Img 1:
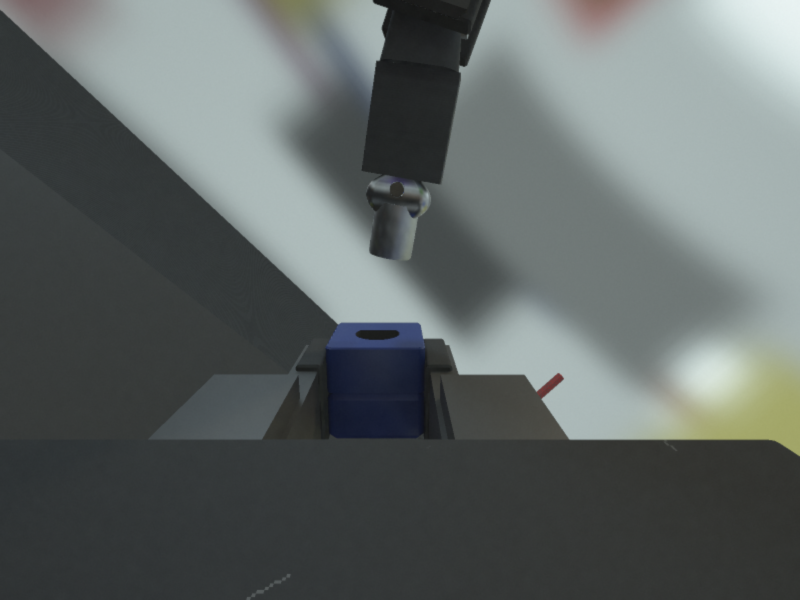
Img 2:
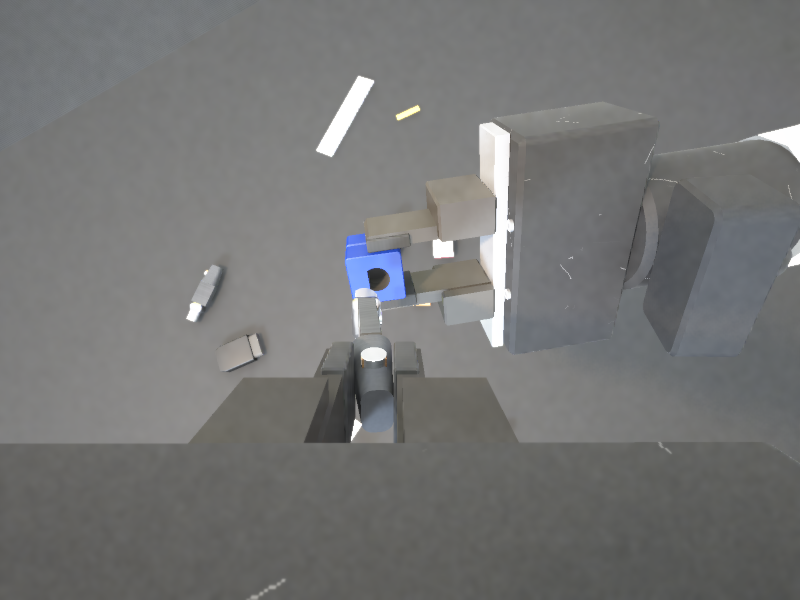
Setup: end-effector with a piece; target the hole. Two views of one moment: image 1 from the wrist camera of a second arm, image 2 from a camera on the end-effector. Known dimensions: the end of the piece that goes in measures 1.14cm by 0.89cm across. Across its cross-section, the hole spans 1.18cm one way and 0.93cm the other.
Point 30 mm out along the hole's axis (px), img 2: (378, 320)
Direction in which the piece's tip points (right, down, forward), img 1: [-0.16, 0.95, 0.28]
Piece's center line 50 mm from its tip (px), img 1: (423, 45)
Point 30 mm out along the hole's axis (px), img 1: (376, 217)
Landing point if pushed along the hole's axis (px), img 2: (364, 274)
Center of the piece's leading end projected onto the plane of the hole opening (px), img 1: (390, 328)
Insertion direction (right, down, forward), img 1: [0.00, 0.98, 0.21]
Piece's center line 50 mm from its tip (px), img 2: (372, 372)
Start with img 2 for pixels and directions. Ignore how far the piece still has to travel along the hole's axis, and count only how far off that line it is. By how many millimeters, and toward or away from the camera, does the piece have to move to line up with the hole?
2.5 mm away from the camera.
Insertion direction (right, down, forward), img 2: [-0.07, -0.56, 0.83]
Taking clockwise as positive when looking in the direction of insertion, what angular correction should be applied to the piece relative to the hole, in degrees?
-8.4°
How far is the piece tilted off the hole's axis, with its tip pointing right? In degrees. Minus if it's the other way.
-3.0
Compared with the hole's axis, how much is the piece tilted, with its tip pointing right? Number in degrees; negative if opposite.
-3.0
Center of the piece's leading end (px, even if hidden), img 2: (364, 300)
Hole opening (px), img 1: (377, 333)
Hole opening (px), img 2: (376, 279)
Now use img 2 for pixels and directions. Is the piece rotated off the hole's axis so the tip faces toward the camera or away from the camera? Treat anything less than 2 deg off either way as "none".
Away
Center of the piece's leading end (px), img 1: (389, 255)
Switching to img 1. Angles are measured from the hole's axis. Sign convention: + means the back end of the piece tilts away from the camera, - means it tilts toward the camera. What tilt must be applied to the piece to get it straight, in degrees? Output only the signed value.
+4.7
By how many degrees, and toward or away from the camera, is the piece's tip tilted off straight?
4.7 degrees, away from the camera.
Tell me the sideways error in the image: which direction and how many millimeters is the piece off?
Right, 3.4 mm
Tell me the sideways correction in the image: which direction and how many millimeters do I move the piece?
Left, 3.4 mm
